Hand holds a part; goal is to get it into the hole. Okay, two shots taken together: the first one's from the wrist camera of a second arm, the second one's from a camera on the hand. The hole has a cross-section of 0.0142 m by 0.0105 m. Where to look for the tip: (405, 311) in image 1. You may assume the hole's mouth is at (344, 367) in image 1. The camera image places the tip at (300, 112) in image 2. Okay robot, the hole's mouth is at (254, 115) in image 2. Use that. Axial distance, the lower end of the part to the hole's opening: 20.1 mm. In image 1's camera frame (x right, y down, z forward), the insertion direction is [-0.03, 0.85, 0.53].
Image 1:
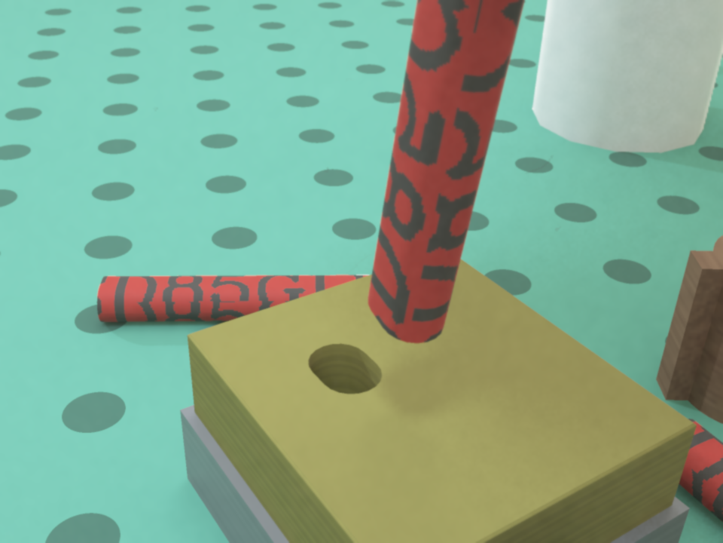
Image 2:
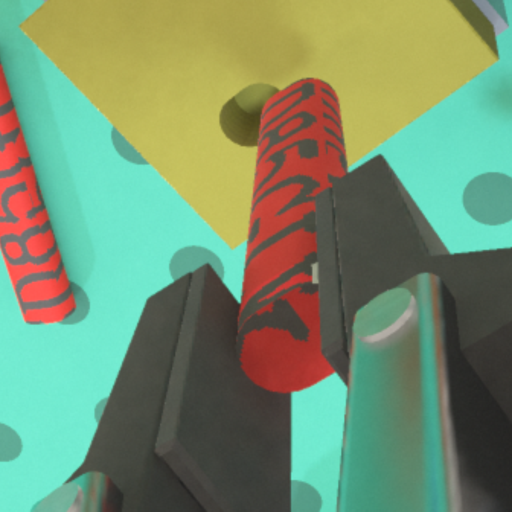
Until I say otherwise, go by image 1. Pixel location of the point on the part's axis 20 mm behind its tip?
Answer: (428, 199)
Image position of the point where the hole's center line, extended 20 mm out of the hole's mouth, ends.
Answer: (347, 267)
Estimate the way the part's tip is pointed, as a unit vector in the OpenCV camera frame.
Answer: [-0.12, 0.76, 0.63]
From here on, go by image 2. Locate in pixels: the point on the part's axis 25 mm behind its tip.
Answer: (300, 169)
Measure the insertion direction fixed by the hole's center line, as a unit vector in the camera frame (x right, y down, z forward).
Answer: [0.13, -0.36, 0.93]
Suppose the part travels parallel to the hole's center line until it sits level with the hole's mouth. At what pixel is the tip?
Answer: (314, 66)
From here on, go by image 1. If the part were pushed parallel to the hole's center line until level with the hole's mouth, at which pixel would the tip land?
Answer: (398, 417)
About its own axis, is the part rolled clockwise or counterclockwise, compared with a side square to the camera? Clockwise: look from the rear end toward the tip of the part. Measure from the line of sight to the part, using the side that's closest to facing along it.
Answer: counterclockwise
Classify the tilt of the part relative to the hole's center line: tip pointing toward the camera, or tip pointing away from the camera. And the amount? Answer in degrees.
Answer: 8° away
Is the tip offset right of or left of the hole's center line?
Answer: right
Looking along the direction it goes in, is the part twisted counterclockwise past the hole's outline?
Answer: No.
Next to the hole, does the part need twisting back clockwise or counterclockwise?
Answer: counterclockwise
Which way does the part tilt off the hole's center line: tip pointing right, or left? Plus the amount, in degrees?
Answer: 5° left
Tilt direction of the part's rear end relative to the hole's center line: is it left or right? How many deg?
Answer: 5° right
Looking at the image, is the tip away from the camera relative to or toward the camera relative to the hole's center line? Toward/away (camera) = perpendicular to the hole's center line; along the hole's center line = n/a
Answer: toward
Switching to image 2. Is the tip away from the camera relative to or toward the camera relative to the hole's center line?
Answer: toward
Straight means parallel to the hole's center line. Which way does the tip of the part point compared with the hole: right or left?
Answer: Left
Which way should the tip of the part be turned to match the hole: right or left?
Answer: Right
